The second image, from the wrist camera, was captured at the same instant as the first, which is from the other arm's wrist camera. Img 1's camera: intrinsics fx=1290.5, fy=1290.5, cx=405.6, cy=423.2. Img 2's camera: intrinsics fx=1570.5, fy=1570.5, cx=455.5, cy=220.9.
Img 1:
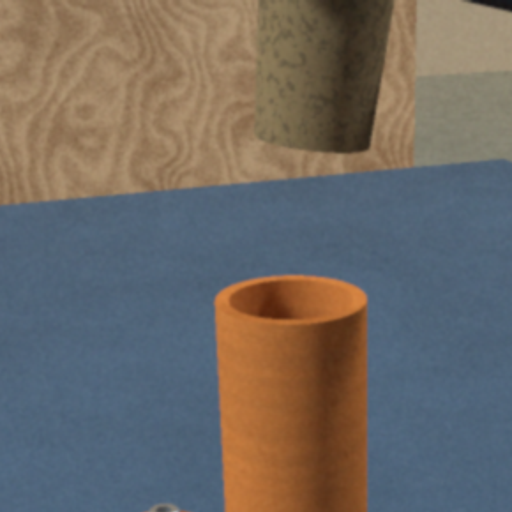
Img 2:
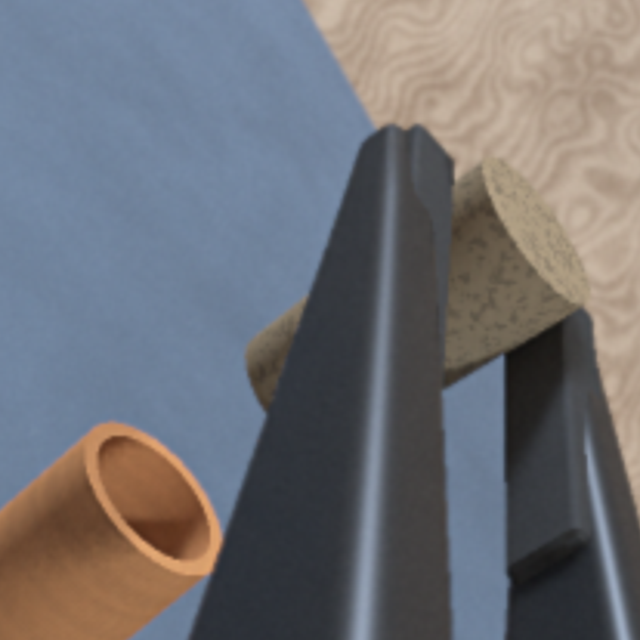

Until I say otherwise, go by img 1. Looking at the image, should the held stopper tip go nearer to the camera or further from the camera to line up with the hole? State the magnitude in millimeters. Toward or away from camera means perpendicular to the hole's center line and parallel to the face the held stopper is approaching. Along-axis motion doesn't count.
Further, 1 mm

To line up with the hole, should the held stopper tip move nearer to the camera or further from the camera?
Further

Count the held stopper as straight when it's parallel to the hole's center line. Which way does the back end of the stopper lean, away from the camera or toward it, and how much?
Away from the camera, 2 degrees.

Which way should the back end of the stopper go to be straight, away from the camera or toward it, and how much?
Toward the camera, 2 degrees.

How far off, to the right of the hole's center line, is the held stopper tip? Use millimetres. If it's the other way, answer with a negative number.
3

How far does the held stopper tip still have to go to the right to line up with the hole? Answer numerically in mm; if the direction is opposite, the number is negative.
-3

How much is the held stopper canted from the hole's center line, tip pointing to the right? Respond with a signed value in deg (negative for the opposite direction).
-7

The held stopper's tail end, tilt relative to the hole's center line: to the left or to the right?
Right
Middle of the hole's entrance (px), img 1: (291, 298)
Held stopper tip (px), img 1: (312, 140)
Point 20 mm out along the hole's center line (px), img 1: (287, 146)
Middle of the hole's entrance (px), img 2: (155, 497)
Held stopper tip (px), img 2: (293, 395)
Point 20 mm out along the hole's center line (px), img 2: (288, 384)
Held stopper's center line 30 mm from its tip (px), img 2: (526, 237)
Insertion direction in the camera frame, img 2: [-0.74, 0.63, 0.24]
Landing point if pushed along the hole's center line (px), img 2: (151, 514)
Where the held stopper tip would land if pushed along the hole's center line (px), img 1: (315, 300)

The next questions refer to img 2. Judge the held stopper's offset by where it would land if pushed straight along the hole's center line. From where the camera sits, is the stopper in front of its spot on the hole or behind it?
in front

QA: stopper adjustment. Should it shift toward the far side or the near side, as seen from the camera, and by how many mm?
Far side, 3 mm
